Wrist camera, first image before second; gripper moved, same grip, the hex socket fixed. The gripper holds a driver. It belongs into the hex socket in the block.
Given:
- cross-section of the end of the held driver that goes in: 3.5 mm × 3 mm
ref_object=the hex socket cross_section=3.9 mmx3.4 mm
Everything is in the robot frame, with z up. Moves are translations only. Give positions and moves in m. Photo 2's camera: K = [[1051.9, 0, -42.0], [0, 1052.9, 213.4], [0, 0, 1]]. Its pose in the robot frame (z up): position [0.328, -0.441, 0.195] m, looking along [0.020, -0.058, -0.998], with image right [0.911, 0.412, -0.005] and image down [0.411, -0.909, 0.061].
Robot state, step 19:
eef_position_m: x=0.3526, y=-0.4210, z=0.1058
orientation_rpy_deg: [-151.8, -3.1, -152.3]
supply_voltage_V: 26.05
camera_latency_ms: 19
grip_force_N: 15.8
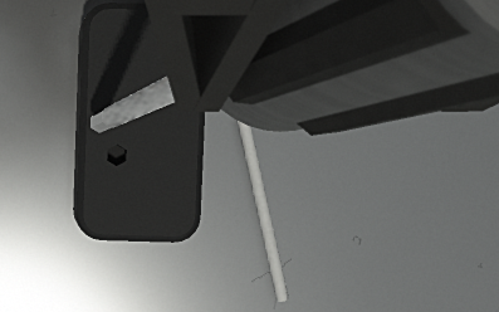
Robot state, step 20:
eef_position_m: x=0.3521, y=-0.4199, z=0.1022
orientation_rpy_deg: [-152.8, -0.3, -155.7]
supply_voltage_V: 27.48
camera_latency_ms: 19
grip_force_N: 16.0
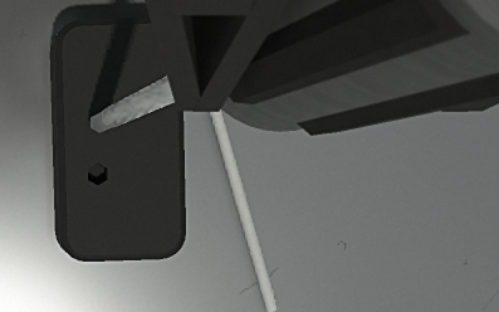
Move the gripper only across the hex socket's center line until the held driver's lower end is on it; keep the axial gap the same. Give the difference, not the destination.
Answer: x=0.0039, y=-0.0079, z=0.0000
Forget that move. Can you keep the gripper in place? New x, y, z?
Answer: x=0.3521, y=-0.4199, z=0.1022
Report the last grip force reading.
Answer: 16.0 N
